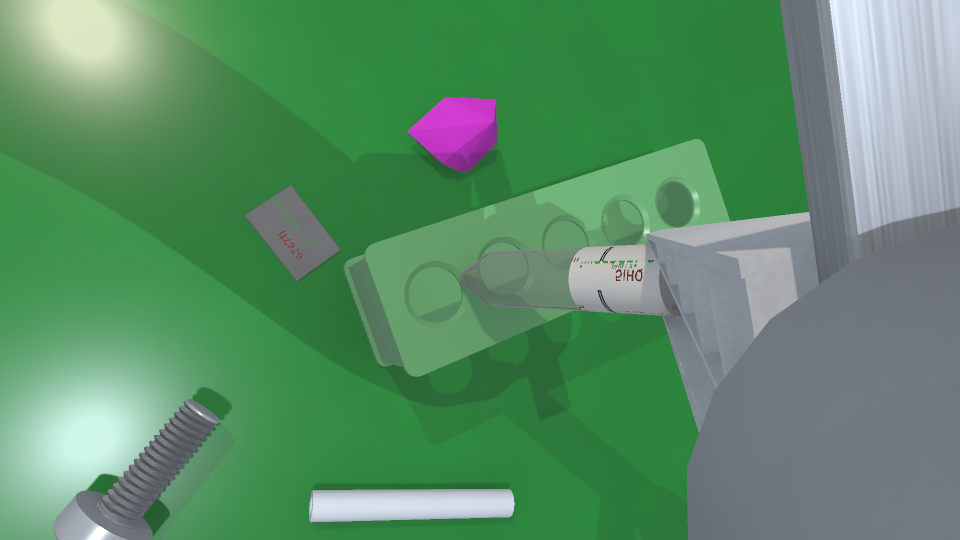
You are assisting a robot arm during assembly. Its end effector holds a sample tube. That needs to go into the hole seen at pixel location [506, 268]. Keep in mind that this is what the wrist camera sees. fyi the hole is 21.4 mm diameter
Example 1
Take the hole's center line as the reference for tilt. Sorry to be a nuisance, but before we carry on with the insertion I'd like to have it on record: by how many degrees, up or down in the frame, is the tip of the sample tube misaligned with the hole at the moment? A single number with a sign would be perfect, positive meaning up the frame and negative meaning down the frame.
+8°
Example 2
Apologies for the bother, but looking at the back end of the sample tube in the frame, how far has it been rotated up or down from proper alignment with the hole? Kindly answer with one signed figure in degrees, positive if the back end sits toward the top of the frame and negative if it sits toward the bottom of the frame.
-8°
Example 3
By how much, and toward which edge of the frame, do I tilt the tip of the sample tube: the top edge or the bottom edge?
8° toward the bottom edge
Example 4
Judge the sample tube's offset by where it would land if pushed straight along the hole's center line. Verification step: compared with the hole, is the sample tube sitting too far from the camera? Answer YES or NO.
NO
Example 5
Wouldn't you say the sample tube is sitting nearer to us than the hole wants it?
Yes
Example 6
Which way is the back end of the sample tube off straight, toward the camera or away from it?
Away from the camera, by 19°.
